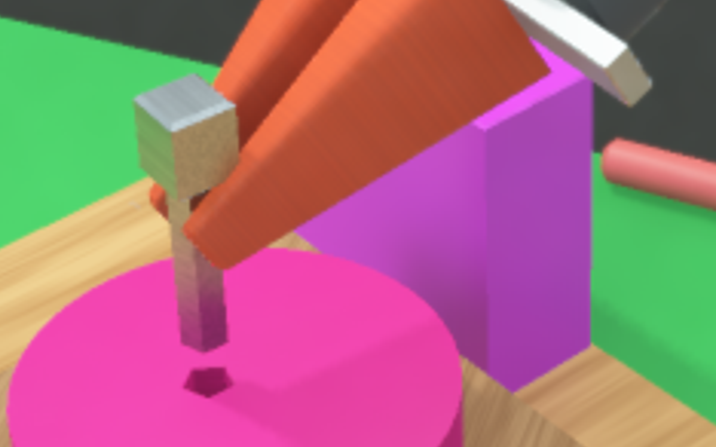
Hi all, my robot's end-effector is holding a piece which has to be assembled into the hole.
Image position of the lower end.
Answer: [205, 338]
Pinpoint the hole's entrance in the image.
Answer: [208, 380]
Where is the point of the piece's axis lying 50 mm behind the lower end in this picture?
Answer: [185, 116]
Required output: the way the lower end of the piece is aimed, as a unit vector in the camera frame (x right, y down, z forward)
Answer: [0.01, 0.85, 0.53]
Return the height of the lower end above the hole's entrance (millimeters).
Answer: 10 mm
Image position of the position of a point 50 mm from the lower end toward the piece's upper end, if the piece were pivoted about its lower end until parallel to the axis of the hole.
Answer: [186, 113]
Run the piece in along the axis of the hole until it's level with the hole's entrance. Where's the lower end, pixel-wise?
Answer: [209, 381]
